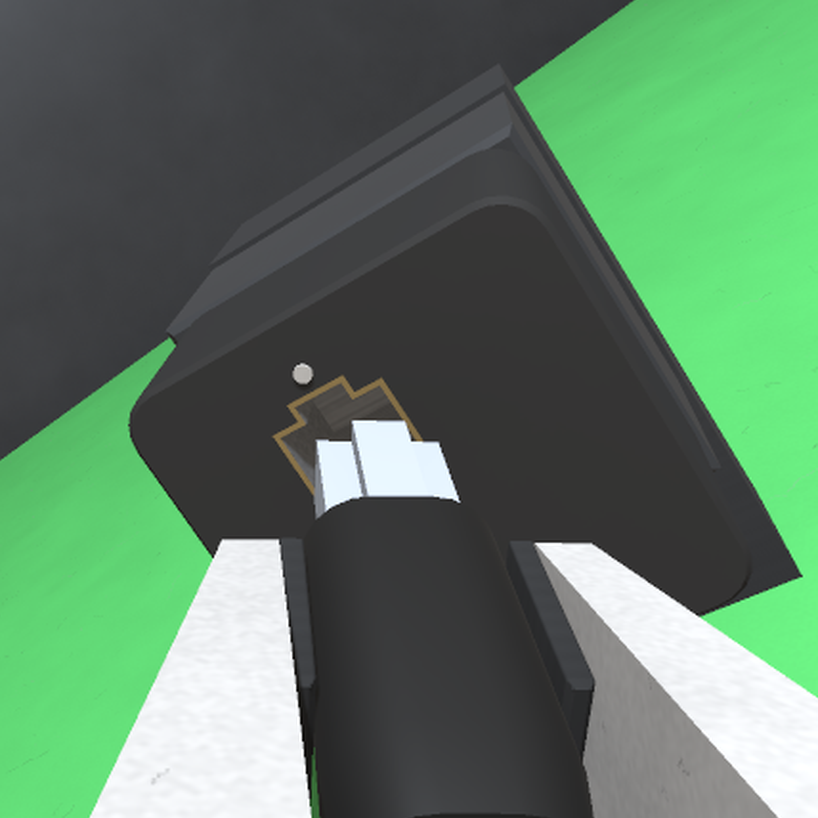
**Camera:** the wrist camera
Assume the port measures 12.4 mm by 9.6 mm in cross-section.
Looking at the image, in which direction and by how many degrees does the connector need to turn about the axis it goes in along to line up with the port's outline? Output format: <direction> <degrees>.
counterclockwise 35

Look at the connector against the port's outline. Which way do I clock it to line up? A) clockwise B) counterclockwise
B

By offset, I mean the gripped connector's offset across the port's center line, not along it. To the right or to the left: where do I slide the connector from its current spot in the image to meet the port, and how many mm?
To the left, 3.2 mm

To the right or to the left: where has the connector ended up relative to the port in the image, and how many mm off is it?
To the right, 3.2 mm

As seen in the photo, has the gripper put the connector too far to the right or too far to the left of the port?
It has put it too far to the right.

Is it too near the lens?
Yes

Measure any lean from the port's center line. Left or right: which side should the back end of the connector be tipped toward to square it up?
Left
